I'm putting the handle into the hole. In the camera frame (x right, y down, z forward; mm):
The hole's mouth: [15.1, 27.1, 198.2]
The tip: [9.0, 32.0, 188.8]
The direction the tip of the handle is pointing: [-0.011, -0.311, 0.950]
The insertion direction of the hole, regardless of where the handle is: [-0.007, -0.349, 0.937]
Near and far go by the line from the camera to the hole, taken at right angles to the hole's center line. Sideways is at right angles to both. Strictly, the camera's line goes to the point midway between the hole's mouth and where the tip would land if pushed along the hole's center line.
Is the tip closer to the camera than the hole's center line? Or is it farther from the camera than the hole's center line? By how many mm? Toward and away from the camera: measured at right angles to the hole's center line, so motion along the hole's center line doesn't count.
farther, 0.5 mm

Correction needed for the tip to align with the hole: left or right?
right

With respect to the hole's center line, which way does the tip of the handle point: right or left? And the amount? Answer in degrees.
left, 1°

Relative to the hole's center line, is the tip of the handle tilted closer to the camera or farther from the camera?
farther
